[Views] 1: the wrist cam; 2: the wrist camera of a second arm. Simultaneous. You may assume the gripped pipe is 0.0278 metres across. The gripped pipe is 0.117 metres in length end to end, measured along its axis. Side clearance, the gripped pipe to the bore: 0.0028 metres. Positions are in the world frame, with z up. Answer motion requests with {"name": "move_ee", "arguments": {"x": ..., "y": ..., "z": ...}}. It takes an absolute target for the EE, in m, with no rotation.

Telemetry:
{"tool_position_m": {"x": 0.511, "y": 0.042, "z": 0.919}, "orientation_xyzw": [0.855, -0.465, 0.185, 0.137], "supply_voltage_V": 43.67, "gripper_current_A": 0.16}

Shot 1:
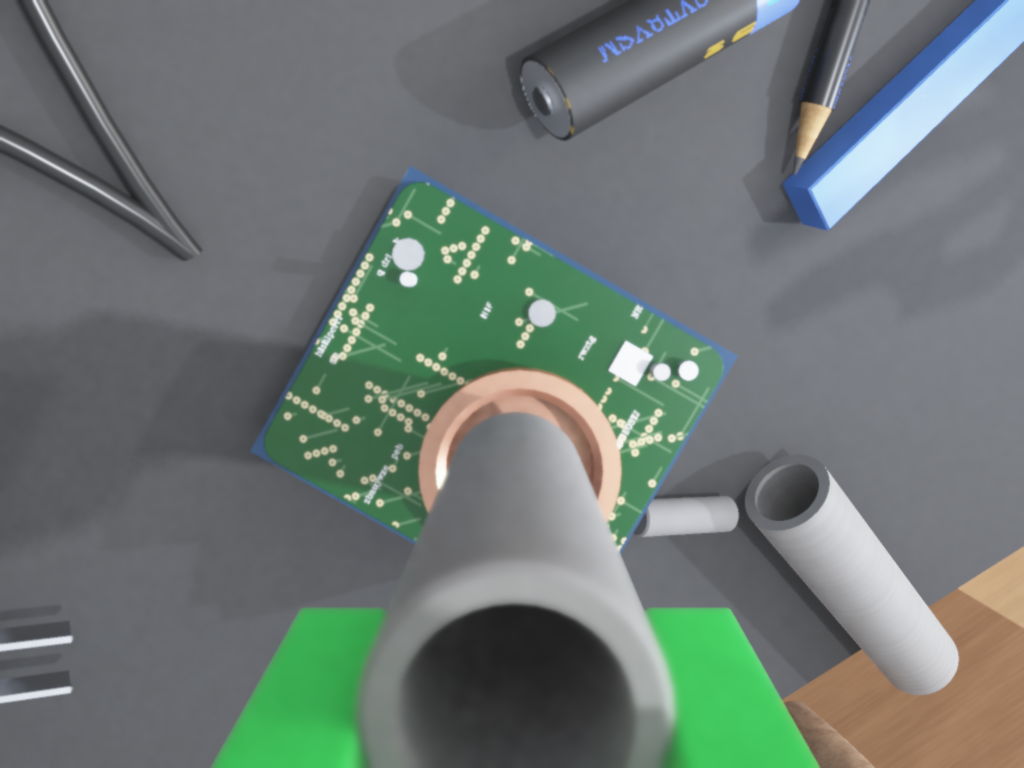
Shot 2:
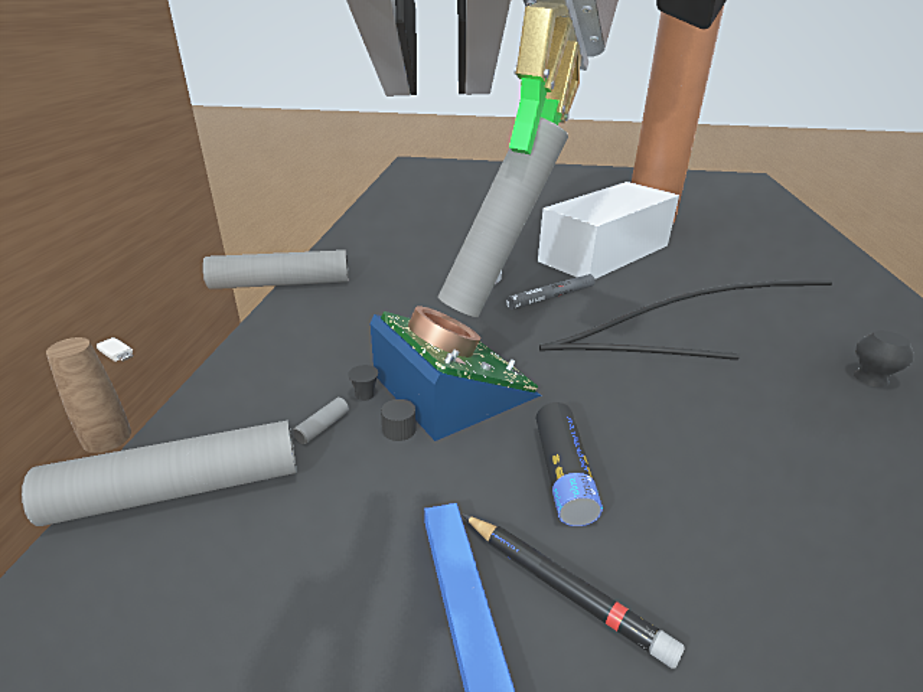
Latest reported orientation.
[0.855, -0.465, 0.185, 0.137]
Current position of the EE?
{"x": 0.511, "y": 0.042, "z": 0.919}
